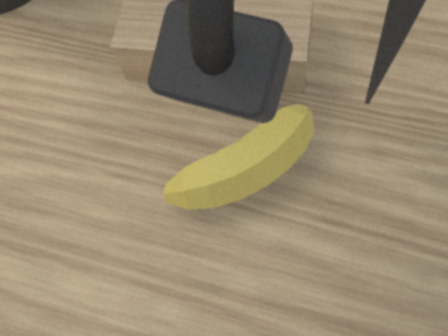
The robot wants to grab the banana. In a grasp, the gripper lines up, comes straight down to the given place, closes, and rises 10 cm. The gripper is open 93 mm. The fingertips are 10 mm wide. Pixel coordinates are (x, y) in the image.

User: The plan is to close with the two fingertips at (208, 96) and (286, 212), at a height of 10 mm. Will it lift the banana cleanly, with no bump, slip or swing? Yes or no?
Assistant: Yes
